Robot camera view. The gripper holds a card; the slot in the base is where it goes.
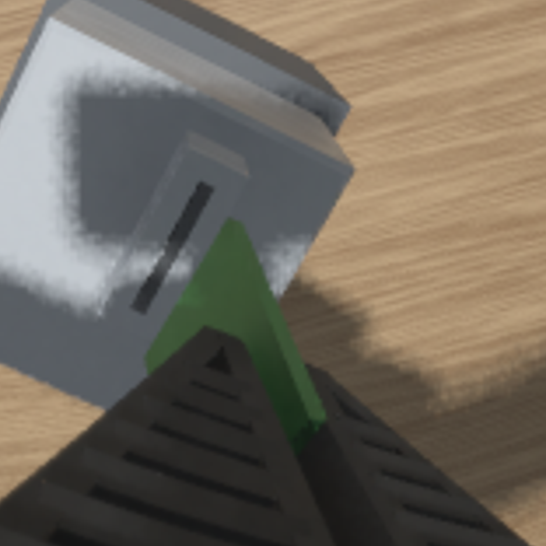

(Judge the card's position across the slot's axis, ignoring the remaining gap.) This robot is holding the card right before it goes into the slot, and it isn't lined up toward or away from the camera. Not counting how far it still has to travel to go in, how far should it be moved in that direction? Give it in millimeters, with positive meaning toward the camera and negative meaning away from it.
-5 mm
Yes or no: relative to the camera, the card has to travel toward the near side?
No
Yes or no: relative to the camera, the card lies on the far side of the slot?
No
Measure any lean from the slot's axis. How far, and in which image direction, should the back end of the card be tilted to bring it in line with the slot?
10° to the left
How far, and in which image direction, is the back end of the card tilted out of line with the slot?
10° to the right
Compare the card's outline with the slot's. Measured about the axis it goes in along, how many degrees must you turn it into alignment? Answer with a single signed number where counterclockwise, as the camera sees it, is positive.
-2 degrees
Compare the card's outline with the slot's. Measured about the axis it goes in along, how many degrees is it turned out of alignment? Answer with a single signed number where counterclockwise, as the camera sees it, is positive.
+2 degrees
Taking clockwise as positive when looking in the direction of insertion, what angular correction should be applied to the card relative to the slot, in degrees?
2°
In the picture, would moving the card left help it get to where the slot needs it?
Yes
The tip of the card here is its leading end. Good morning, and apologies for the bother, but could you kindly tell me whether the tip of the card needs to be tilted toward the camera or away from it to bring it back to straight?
Away
